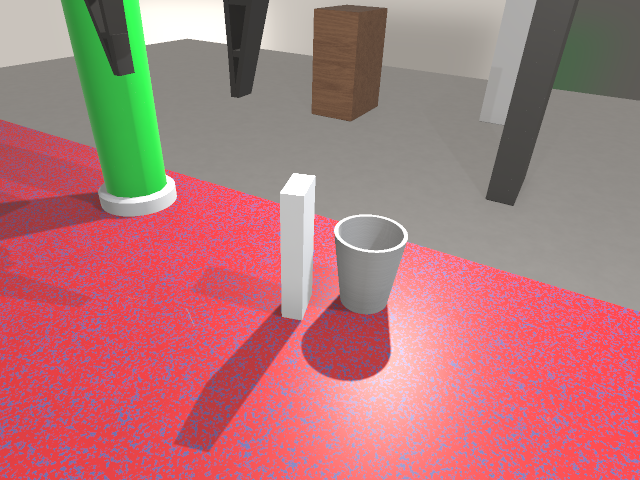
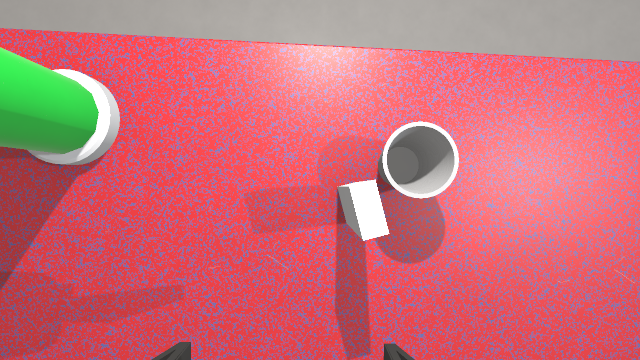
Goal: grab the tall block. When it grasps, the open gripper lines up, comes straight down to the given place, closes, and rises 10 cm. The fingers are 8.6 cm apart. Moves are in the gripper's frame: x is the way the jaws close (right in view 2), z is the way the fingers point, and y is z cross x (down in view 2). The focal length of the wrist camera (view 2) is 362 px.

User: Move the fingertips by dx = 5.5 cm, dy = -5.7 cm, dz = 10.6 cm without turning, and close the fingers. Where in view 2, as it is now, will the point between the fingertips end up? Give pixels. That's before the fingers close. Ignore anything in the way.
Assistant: (372, 213)

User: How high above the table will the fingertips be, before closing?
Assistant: 9.1 cm

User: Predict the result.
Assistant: It's held firmly, and lifts cleanly.

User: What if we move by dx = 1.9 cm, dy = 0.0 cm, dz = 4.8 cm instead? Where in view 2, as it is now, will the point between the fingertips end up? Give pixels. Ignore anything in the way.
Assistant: (327, 318)

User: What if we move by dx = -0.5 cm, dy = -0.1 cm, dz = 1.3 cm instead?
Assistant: (279, 341)

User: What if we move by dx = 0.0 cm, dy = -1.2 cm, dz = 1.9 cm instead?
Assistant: (290, 315)
